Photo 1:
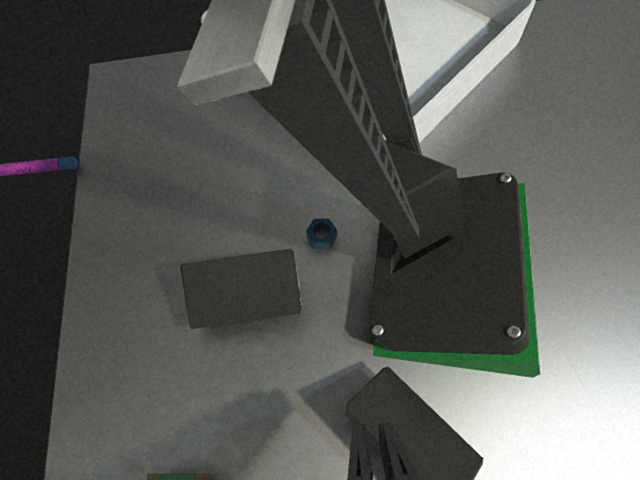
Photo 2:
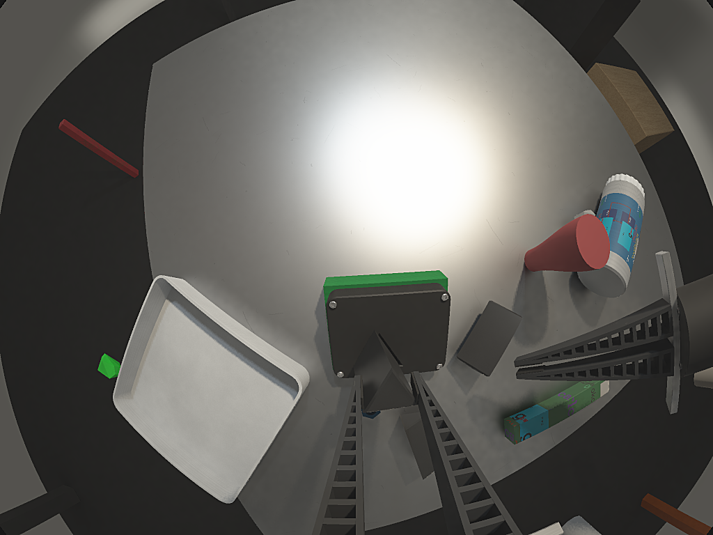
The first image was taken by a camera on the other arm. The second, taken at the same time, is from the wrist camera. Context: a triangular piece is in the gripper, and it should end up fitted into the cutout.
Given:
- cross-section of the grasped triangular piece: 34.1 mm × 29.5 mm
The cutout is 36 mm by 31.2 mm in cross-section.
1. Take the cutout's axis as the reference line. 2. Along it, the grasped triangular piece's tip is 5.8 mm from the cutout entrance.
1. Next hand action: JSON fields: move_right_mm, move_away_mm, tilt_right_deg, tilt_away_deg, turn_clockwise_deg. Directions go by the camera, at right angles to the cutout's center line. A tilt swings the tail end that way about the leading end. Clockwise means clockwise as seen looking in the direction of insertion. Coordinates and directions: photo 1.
{"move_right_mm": -9.0, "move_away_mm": 0.0, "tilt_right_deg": -3, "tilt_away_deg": 8, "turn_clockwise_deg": -1}
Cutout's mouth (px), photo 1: [412, 241]
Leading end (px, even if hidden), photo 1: [425, 228]
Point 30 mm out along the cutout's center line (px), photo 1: [396, 212]
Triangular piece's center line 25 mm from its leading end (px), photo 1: [418, 207]
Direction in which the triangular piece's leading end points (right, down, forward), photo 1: [0.34, 0.37, 0.86]
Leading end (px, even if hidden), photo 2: [374, 352]
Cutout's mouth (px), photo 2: [379, 356]
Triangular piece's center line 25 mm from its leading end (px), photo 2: [381, 368]
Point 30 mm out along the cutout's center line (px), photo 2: [383, 380]
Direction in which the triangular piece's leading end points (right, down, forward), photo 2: [-0.11, -0.15, 0.98]
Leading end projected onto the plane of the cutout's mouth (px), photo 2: [374, 348]
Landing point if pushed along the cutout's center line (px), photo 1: [428, 233]
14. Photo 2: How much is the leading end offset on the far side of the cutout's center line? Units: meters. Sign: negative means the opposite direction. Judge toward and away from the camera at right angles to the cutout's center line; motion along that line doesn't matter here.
-0.008
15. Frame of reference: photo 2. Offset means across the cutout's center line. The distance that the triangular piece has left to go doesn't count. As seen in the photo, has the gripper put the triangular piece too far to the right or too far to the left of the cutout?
It has put it too far to the left.
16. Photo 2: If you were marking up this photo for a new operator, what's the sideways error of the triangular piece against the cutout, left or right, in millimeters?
Left, 3 mm
